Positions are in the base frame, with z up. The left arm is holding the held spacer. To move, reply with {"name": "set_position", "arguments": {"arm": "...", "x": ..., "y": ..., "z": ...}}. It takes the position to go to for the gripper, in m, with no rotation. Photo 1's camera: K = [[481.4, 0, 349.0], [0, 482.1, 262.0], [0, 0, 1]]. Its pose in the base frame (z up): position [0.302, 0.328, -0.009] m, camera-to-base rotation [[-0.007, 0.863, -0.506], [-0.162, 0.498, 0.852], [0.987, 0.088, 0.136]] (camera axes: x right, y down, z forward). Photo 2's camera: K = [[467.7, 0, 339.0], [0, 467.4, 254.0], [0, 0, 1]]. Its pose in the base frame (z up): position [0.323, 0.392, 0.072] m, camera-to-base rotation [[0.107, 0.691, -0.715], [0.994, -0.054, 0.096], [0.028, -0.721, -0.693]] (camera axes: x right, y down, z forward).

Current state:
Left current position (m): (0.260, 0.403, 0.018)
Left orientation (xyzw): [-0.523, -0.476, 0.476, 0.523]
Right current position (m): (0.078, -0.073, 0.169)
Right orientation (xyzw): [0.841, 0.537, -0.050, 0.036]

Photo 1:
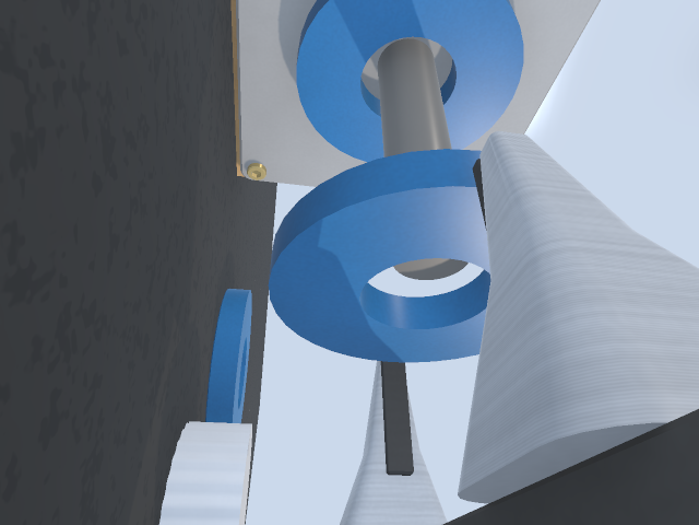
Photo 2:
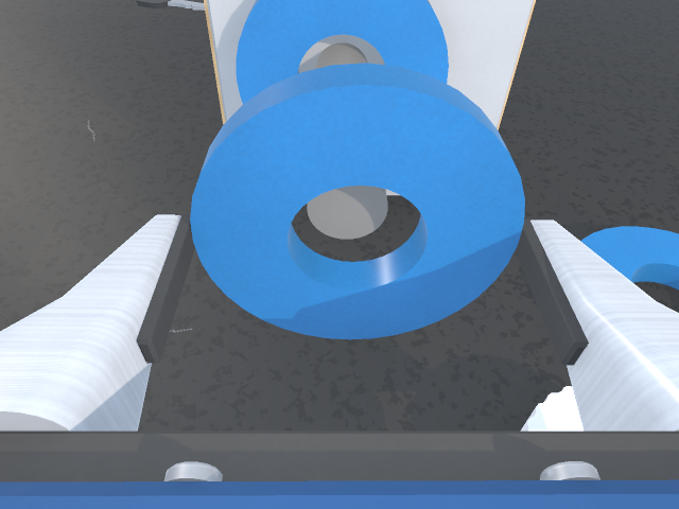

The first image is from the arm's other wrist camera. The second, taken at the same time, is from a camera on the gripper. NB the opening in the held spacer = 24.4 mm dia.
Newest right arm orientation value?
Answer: [0.841, 0.537, -0.050, 0.036]
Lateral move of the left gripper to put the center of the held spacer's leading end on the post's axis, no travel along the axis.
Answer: {"name": "set_position", "arguments": {"arm": "left", "x": 0.260, "y": 0.401, "z": 0.019}}
